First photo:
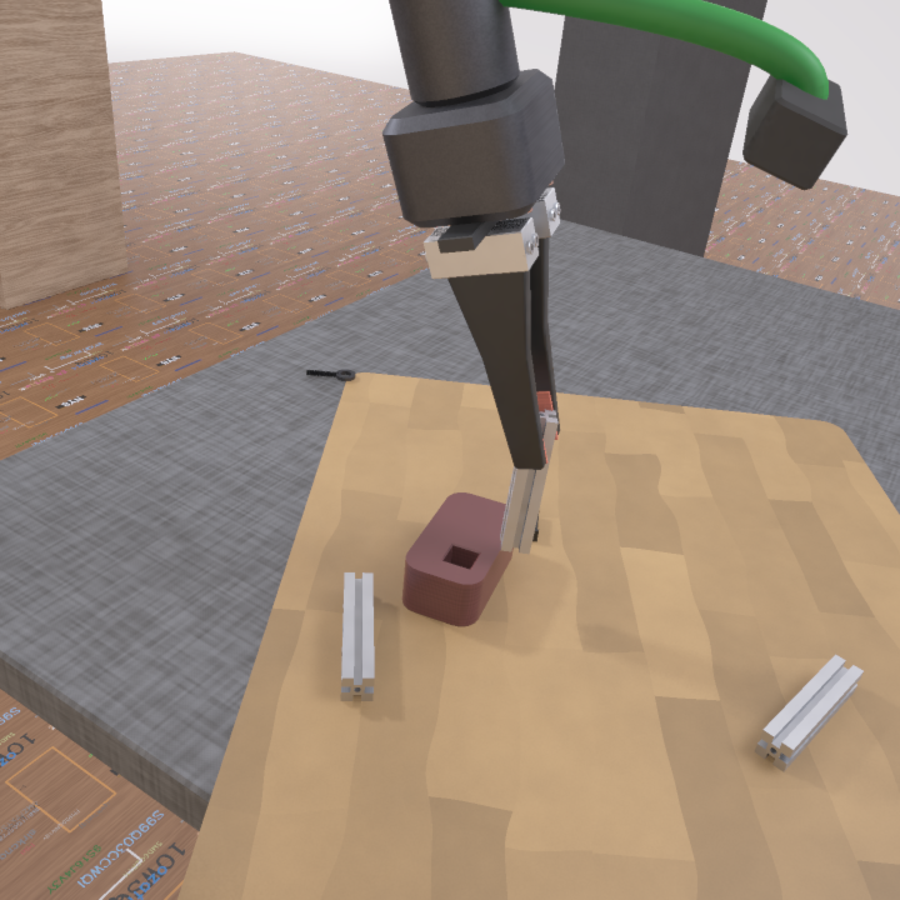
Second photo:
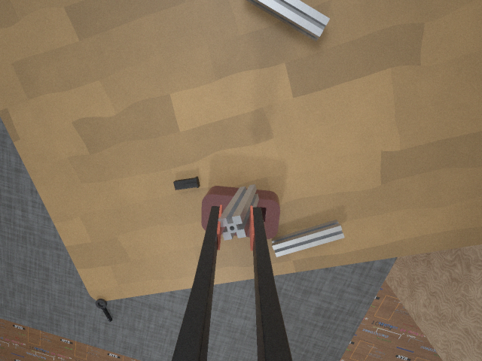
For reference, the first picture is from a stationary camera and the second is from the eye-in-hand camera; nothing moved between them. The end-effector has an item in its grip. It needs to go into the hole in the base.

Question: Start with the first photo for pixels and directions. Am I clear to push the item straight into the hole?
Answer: No. Tilt the item's tail end 2 degrees left and 5 degrees to the near side, pivoting on its tip. Roll it 20 degrees clockwise, as seen from its tail end. Shift the item 26.7 mm left and 3.7 mm to the near side. Then guide it straight in.
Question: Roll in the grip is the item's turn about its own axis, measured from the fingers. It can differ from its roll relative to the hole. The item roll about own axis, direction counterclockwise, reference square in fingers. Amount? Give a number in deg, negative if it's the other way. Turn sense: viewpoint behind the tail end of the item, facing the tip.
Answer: 17
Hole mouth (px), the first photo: [461, 556]
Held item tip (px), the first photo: [514, 544]
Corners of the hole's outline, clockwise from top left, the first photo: [453, 544], [479, 552], [470, 568], [442, 559]
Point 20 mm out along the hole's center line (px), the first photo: [465, 525]
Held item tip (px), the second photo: [249, 193]
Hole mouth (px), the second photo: [258, 214]
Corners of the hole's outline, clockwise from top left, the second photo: [251, 206], [266, 208], [264, 222], [249, 220]
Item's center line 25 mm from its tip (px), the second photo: [245, 202]
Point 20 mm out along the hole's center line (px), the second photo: [257, 223]
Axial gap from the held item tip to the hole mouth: 9.9 mm
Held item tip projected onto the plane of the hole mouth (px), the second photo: [250, 190]
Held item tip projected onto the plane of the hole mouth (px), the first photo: [512, 559]
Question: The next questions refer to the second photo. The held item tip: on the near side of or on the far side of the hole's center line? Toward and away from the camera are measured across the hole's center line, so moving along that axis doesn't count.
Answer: Near side
